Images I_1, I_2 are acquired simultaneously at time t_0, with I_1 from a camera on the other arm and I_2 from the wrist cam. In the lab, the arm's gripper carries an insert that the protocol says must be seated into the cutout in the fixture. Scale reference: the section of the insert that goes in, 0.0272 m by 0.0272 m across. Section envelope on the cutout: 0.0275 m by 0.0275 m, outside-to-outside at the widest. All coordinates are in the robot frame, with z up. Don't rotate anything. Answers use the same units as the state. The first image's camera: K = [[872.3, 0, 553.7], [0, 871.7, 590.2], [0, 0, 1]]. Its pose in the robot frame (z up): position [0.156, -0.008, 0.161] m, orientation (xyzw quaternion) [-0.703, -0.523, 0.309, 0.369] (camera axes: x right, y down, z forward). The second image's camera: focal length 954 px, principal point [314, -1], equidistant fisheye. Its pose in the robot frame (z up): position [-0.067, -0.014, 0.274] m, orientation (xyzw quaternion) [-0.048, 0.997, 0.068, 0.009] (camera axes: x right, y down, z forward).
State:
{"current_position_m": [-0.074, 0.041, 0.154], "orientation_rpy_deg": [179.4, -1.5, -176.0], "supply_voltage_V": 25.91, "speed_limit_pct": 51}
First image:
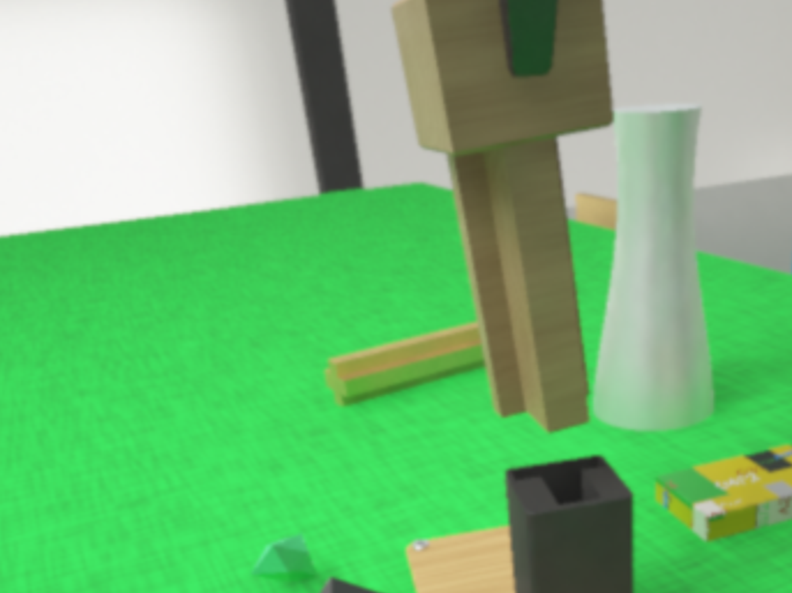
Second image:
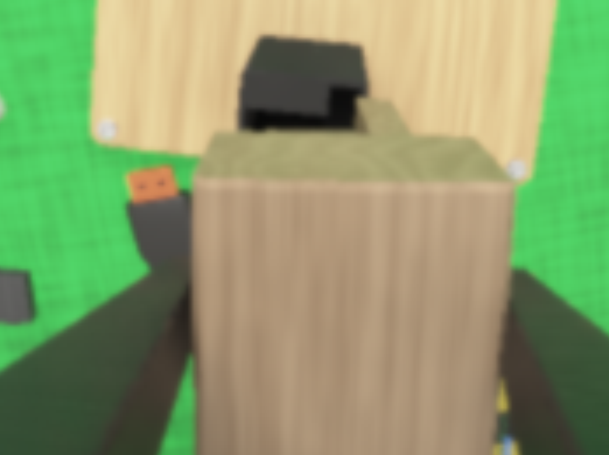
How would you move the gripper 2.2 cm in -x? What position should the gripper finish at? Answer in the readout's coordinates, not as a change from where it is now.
[-0.096, 0.041, 0.154]
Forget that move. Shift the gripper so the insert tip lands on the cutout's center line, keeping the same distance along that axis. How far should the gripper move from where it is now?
[0.007, 0.001, 0.000]
